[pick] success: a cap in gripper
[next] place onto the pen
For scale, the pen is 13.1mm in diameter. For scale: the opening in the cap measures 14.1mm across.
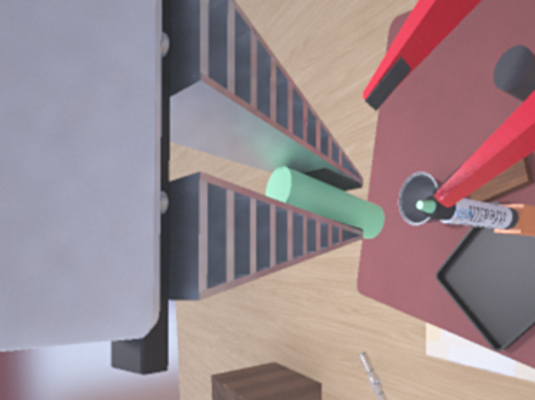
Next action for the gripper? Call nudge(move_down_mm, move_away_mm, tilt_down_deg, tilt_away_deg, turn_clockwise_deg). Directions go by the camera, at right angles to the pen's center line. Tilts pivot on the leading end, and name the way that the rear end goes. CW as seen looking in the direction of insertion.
nudge(-10.8, -2.5, 10, 4, 0)
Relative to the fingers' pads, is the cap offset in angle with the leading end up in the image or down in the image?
Down
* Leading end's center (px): (371,221)
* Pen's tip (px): (419,204)
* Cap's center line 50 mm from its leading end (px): (279,189)
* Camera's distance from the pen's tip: 18.7 cm
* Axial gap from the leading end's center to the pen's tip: 29.2 mm
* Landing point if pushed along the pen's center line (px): (413,225)
